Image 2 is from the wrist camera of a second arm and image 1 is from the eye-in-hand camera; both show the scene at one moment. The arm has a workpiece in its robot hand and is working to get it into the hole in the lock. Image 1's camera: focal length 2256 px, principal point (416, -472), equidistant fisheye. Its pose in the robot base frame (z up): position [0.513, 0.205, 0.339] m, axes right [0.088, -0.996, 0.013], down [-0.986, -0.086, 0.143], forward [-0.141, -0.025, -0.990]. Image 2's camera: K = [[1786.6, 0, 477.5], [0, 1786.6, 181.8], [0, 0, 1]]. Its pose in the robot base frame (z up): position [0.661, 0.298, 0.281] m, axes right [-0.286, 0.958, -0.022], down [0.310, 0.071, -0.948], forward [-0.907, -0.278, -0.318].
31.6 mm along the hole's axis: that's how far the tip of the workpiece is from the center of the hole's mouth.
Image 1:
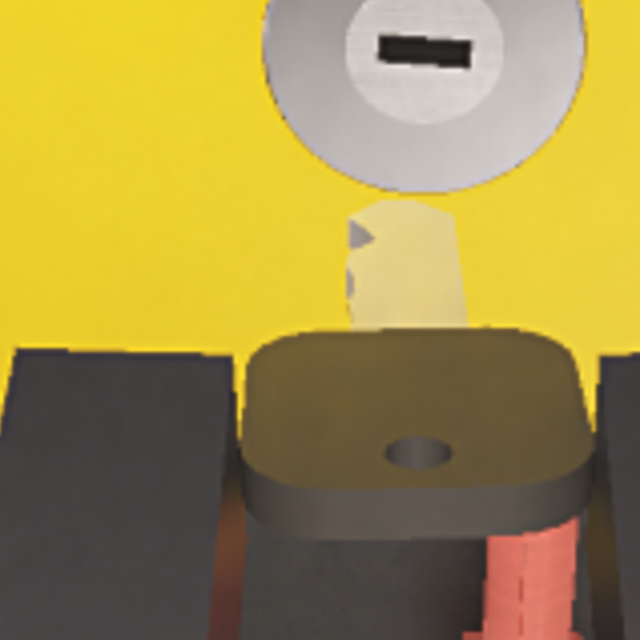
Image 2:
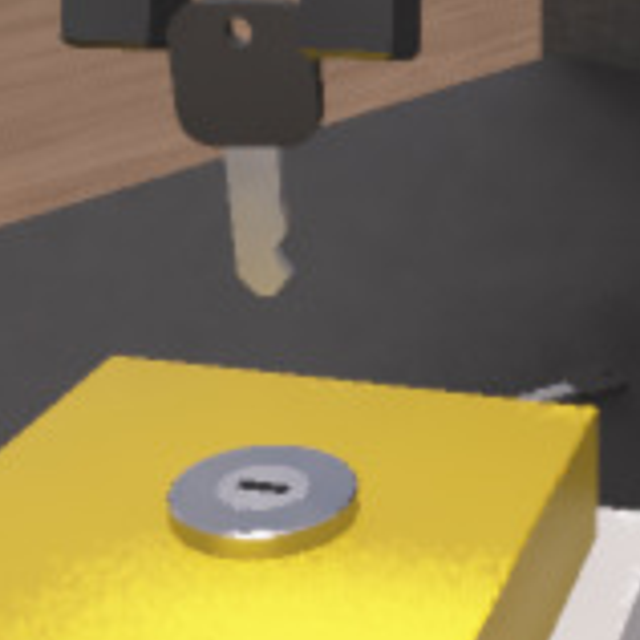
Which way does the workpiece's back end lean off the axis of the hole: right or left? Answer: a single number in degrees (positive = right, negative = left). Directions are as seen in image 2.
-2
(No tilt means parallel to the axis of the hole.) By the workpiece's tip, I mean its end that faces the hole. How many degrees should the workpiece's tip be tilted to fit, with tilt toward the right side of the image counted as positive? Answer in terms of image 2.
-2°
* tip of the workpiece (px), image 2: (268, 291)
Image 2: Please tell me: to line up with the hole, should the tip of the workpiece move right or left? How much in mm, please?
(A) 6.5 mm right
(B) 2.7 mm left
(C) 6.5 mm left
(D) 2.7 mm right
B
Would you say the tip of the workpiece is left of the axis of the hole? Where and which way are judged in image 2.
no
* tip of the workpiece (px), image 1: (397, 215)
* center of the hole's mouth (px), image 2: (263, 487)
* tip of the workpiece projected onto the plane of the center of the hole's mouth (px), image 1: (395, 62)
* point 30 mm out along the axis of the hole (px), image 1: (431, 194)
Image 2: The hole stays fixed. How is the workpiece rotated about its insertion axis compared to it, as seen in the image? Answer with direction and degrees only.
counterclockwise 5 degrees
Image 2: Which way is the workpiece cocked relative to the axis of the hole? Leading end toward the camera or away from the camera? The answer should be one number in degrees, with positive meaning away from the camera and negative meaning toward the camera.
+1
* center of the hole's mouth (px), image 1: (424, 51)
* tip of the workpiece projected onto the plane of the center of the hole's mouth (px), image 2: (281, 485)
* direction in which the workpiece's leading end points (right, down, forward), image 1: [-0.04, -0.11, 0.99]
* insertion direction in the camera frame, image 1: [-0.01, -0.14, 0.99]
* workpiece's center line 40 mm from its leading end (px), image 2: (241, 26)
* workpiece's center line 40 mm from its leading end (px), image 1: (418, 481)
